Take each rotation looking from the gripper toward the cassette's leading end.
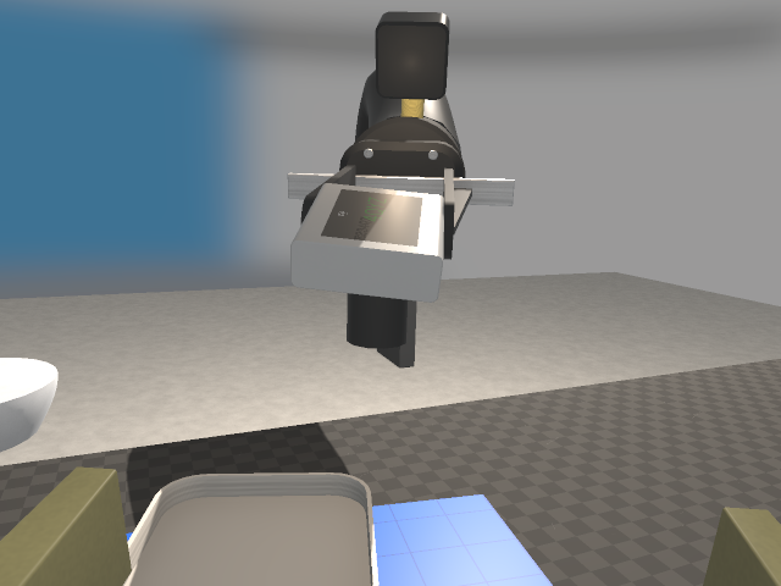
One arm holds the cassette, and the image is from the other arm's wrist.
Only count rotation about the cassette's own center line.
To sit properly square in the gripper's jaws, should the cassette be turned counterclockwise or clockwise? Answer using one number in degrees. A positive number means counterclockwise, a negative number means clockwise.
-5
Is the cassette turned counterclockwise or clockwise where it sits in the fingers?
counterclockwise
